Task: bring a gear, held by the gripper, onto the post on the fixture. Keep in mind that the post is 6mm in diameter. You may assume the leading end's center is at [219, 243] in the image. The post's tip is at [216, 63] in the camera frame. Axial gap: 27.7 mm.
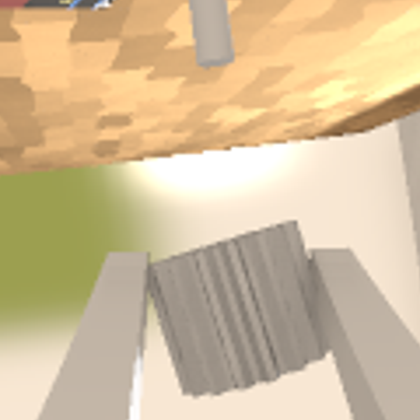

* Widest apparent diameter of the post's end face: 38 px
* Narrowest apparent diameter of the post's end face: 7 px
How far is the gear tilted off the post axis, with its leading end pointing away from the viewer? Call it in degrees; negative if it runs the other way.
0
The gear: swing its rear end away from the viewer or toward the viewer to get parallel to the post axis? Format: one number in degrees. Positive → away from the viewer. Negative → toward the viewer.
0
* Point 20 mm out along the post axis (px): [234, 190]
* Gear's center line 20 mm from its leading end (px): [258, 367]
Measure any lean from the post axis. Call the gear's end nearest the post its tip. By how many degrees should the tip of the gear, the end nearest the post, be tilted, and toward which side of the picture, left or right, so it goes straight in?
9° to the right
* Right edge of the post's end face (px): [235, 60]
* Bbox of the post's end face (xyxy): [197, 58, 235, 67]
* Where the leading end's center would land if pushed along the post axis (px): [194, 65]
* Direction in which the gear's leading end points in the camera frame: [-0.30, -0.94, 0.16]
